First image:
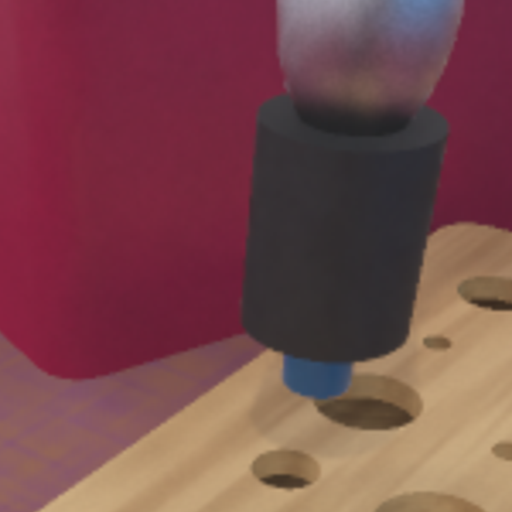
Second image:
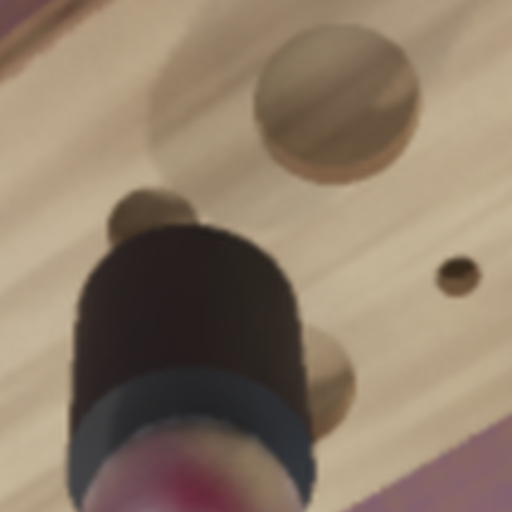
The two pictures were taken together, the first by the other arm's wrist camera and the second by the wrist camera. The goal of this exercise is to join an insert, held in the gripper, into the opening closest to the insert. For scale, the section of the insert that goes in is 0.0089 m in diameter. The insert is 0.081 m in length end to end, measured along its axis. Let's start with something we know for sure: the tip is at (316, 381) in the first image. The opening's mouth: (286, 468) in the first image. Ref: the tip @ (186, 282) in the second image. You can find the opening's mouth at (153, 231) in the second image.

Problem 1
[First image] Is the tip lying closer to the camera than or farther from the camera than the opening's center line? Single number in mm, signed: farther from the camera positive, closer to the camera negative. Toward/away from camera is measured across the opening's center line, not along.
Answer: 2.4
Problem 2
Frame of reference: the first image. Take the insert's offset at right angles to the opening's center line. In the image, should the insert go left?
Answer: Yes
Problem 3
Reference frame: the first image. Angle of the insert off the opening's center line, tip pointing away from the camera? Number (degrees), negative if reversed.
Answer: 0
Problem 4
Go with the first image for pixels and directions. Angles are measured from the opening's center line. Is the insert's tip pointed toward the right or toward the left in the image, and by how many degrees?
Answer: Toward the left, 2°
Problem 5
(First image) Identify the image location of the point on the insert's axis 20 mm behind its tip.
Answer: (337, 227)
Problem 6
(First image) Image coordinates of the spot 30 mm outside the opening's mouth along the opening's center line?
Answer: (305, 251)
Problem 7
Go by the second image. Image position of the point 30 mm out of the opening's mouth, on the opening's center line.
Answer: (142, 393)
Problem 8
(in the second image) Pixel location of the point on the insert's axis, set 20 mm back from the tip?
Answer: (189, 397)
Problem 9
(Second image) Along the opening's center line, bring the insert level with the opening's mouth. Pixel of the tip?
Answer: (189, 222)
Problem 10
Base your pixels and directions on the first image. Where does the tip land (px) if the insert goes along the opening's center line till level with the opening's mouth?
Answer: (307, 460)
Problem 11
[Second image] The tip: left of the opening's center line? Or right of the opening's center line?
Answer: Right
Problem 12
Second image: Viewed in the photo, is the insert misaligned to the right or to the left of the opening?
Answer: Right
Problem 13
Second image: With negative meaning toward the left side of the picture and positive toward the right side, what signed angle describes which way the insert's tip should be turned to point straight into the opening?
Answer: +2°
